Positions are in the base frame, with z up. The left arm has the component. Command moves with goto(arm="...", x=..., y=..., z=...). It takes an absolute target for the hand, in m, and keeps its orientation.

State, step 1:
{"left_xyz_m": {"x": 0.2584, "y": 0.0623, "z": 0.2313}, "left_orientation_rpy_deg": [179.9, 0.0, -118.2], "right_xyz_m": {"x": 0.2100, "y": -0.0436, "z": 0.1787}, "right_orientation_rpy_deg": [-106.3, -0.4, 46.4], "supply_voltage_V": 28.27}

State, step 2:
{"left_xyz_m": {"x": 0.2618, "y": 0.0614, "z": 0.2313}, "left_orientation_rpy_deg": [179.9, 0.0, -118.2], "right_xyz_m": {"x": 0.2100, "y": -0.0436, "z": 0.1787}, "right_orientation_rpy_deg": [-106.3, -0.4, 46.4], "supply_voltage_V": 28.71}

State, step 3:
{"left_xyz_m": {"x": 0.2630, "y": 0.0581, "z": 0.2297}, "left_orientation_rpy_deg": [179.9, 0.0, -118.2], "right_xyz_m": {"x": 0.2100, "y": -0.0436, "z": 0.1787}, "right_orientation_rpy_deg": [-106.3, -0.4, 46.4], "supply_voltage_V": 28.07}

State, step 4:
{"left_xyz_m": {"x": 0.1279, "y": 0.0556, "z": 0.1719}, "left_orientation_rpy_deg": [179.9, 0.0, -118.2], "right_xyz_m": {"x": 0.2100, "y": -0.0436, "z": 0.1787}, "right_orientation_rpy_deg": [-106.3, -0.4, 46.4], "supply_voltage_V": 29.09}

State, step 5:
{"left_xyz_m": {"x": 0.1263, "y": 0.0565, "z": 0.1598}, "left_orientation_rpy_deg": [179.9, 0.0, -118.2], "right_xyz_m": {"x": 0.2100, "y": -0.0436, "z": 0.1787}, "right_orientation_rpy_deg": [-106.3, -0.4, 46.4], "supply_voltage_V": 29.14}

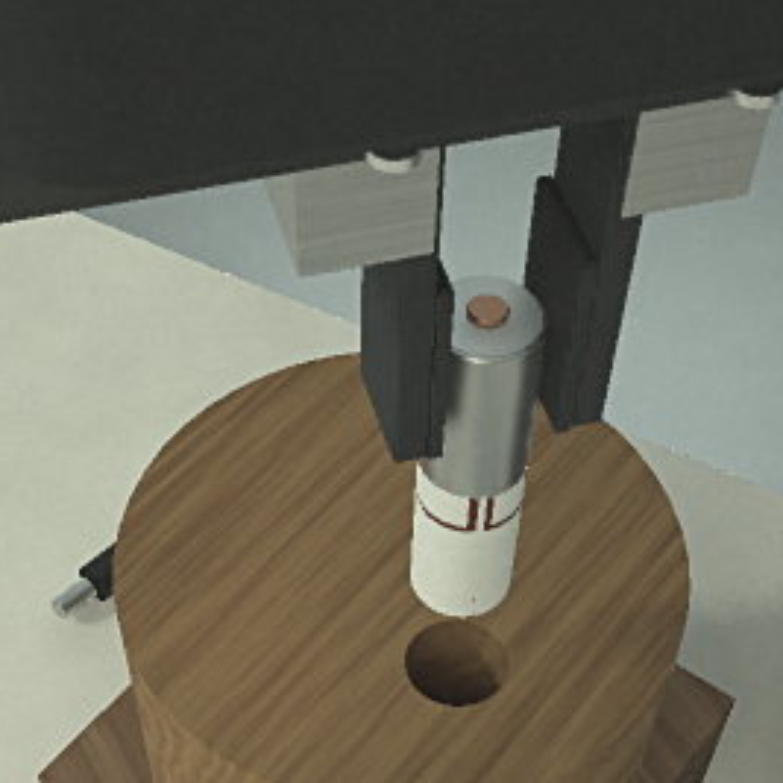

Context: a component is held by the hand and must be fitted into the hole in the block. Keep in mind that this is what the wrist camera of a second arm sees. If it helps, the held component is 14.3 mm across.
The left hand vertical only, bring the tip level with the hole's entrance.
goto(arm="left", x=0.1263, y=0.0565, z=0.1380)
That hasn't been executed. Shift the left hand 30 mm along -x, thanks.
goto(arm="left", x=0.0963, y=0.0565, z=0.1598)
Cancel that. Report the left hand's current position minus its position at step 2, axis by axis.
{"x": -0.1355, "y": -0.0049, "z": -0.0715}
